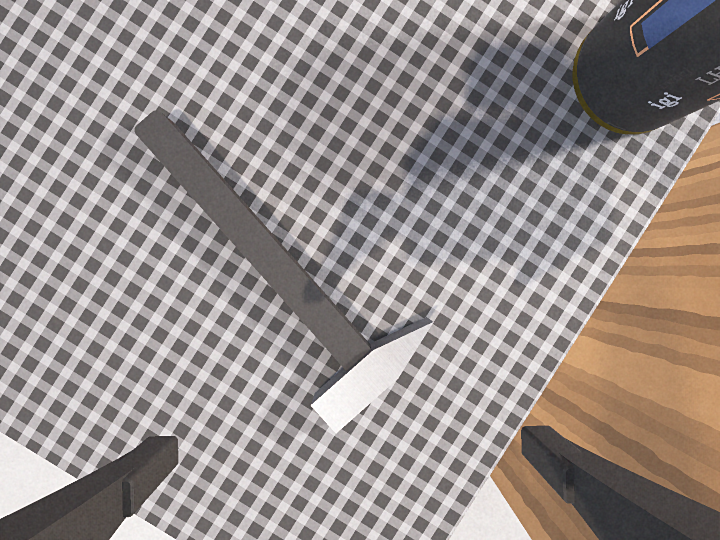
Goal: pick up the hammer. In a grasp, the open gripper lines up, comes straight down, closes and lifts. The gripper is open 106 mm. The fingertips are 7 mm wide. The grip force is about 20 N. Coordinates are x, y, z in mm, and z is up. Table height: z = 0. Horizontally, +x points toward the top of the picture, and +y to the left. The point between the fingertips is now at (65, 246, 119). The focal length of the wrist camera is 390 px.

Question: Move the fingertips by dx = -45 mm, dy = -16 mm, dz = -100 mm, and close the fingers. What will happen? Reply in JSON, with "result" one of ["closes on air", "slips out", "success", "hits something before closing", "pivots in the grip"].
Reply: {"result": "closes on air"}

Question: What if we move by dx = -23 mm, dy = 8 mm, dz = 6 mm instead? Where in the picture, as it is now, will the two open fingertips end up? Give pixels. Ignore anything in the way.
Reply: (144, 537) and (503, 525)

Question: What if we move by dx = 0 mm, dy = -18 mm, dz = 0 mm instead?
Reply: (239, 449) and (578, 440)

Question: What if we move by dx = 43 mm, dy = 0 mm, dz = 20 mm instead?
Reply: (143, 321) and (554, 312)

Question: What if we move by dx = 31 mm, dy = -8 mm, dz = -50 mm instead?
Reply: (247, 325) and (490, 319)

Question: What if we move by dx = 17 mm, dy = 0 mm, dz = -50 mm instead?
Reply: (229, 357) and (471, 351)

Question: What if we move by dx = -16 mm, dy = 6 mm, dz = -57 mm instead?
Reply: (222, 426) and (454, 419)

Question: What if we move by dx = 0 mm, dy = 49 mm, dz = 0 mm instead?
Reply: (15, 451) and (362, 442)

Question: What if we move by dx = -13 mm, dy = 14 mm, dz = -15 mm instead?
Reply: (158, 468) and (464, 459)
